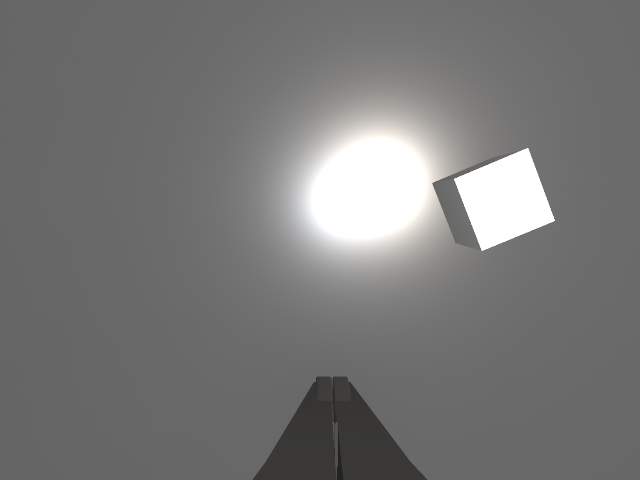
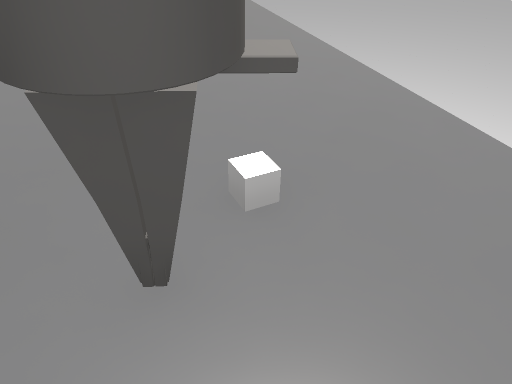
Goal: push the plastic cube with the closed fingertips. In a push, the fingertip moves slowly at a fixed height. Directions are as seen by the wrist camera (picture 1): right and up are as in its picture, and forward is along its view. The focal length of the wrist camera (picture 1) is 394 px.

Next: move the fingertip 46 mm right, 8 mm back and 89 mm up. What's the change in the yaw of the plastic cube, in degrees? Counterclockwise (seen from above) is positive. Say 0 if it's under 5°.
-38
